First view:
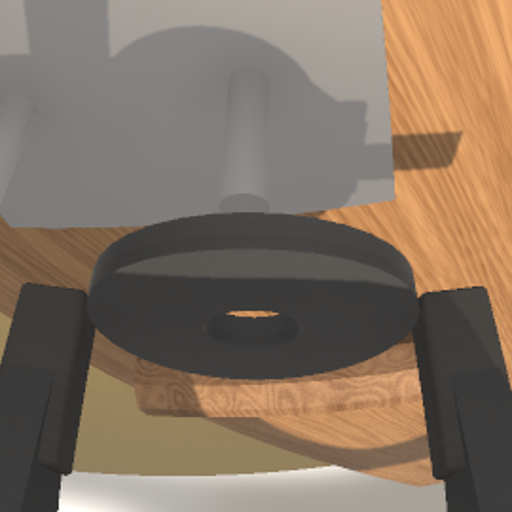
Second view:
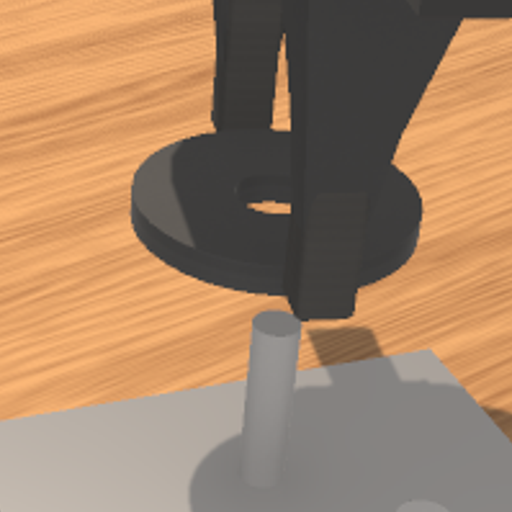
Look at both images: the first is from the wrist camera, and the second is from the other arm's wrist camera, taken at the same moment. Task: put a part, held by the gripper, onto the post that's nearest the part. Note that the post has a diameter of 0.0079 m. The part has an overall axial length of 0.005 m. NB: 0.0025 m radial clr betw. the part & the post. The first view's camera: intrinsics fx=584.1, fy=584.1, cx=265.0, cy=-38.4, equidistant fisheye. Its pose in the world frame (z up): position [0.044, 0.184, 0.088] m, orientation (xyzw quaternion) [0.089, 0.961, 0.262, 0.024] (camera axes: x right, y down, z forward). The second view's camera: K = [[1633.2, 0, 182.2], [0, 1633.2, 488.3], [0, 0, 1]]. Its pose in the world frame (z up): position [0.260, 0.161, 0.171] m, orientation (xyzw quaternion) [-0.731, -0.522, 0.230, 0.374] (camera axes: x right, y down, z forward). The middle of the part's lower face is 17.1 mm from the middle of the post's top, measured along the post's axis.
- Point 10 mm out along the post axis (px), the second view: (283, 268)
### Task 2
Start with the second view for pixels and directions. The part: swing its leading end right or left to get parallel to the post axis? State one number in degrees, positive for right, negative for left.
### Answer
0
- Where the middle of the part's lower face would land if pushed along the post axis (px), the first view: (254, 201)
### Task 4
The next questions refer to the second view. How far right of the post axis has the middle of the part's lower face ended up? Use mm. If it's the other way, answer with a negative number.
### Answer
-2.1
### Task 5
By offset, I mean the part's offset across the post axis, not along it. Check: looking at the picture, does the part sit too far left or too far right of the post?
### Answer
Too far left
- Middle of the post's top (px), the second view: (277, 323)
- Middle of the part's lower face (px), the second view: (274, 222)
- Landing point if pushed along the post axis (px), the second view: (264, 318)
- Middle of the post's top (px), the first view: (244, 207)
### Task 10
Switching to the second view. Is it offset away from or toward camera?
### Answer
Away
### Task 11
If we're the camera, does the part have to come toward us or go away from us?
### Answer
toward us
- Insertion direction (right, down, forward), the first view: [0.00, -0.51, 0.86]
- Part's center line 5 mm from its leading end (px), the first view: (252, 330)
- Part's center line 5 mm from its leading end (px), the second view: (277, 193)
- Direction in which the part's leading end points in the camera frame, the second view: [-0.05, 0.79, 0.61]
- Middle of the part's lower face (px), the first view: (253, 298)
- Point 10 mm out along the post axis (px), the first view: (242, 261)
